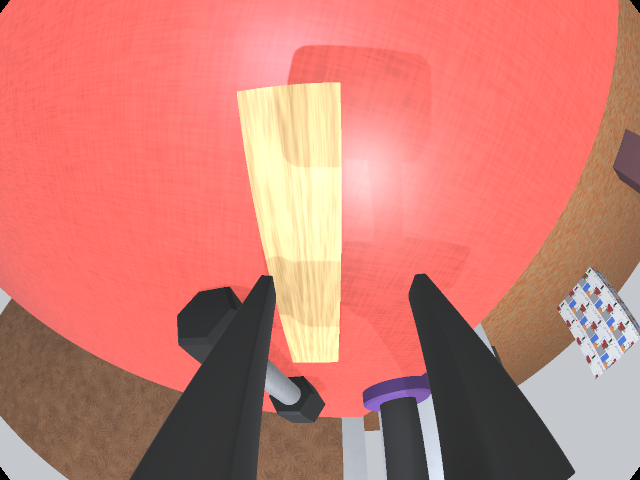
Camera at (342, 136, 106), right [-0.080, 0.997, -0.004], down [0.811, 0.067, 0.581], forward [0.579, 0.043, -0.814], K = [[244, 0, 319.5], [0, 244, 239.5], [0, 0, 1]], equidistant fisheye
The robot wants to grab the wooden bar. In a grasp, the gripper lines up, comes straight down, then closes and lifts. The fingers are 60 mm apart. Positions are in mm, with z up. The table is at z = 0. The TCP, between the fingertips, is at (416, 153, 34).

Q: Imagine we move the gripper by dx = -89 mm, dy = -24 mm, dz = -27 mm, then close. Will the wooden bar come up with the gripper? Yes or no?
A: No

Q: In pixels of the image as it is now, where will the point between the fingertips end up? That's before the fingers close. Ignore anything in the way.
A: (302, 51)
